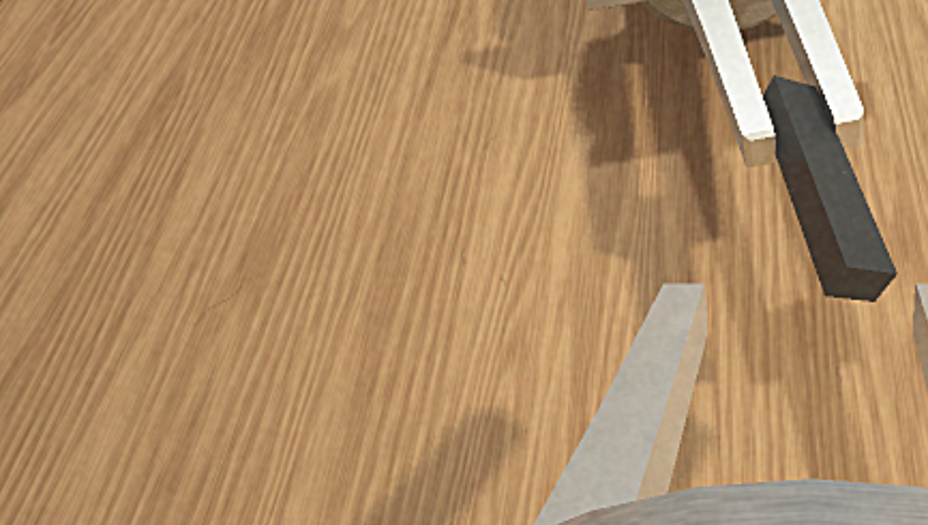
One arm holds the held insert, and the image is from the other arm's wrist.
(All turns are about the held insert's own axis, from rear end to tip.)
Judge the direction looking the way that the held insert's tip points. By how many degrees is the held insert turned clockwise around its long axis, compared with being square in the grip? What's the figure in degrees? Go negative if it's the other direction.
-30
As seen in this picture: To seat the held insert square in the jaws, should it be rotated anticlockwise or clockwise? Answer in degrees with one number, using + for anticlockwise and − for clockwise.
30
